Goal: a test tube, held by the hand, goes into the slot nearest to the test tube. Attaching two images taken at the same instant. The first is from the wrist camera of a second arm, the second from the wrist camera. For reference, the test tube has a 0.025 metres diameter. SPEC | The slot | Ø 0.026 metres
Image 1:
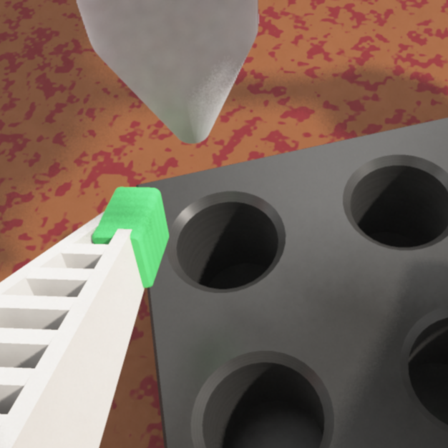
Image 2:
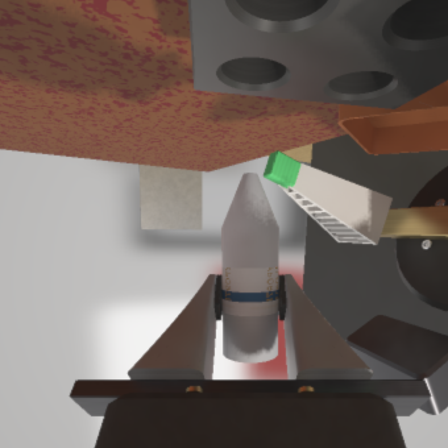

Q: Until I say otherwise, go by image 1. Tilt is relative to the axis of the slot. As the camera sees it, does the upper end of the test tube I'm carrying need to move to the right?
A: No
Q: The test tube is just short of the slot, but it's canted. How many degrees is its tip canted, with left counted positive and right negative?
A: +5°
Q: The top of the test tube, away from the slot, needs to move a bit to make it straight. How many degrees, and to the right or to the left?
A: 5° to the left
